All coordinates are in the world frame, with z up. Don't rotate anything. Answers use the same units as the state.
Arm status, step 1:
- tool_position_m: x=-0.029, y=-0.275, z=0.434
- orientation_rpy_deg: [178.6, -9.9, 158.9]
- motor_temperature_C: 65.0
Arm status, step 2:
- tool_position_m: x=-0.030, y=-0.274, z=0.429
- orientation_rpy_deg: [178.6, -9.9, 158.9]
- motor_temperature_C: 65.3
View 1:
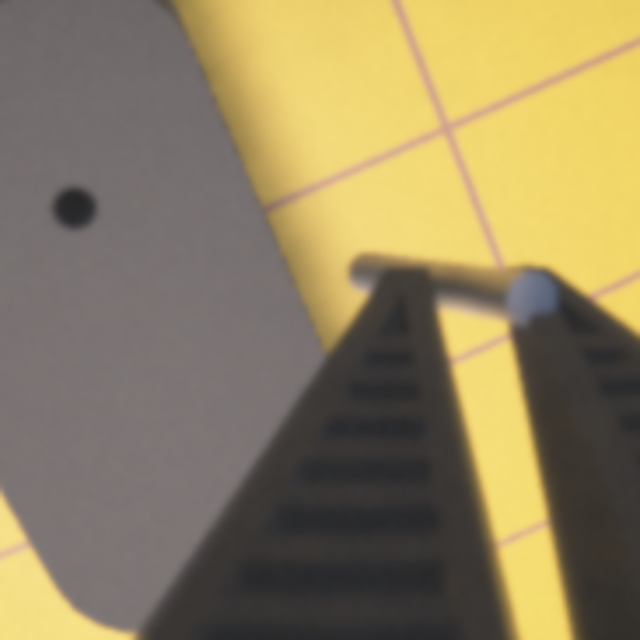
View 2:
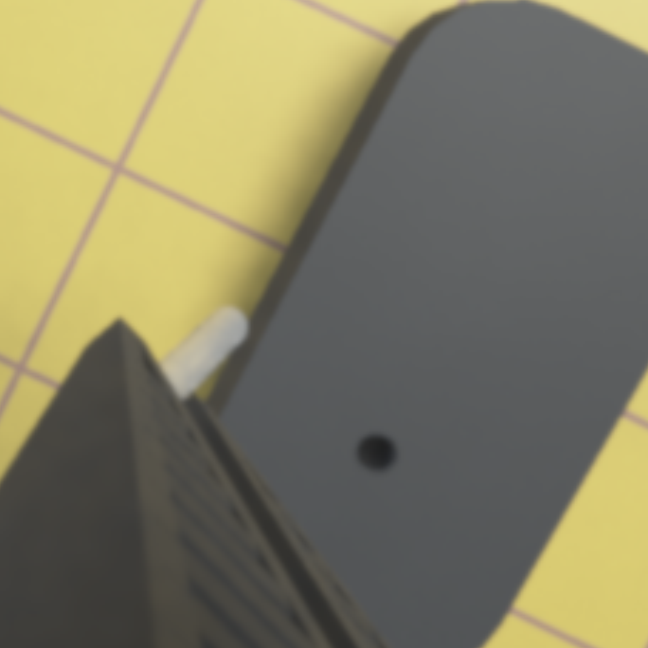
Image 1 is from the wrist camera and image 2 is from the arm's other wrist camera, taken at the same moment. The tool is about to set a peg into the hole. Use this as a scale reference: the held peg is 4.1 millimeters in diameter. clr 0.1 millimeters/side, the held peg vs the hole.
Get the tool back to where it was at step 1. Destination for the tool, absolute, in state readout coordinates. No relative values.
x=-0.029, y=-0.275, z=0.434

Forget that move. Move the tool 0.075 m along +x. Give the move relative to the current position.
x=0.075, y=0.000, z=0.000

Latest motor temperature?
65.3 C
